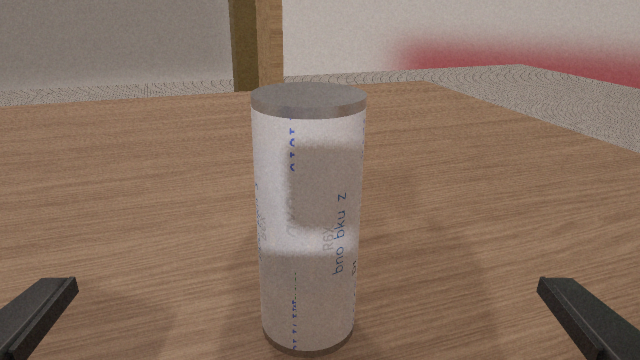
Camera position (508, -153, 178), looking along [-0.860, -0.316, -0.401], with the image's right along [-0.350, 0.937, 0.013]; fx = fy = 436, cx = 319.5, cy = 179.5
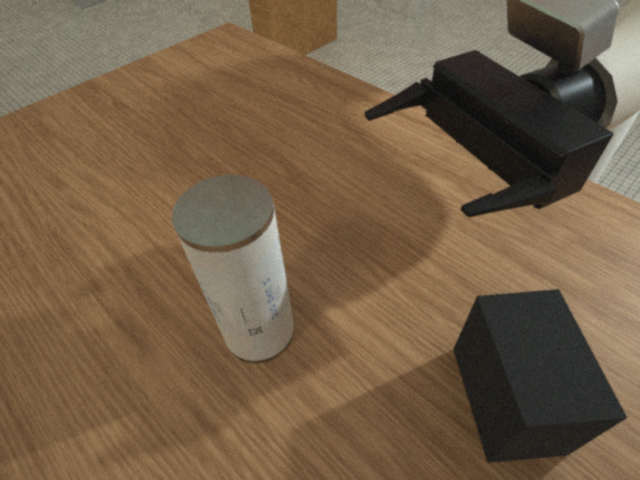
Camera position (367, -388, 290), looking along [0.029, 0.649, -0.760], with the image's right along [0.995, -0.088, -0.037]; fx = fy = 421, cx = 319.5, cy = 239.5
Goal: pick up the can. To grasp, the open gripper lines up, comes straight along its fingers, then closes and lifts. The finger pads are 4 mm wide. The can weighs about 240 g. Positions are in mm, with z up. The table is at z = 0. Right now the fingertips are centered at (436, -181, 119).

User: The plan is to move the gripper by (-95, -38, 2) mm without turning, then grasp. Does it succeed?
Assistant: No
